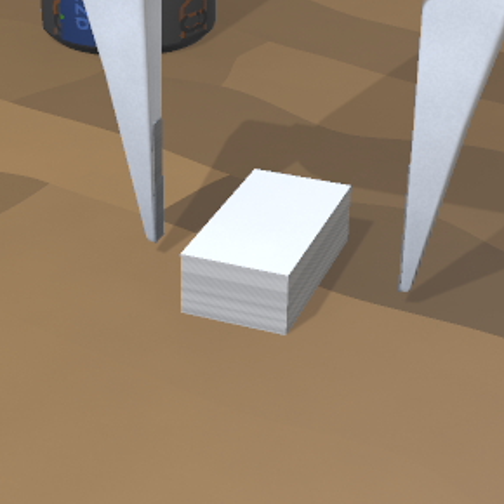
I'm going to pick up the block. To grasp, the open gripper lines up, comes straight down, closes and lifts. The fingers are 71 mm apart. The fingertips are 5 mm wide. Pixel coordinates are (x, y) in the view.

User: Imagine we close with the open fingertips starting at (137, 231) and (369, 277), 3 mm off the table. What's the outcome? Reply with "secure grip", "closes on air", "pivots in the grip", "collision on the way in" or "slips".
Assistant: secure grip
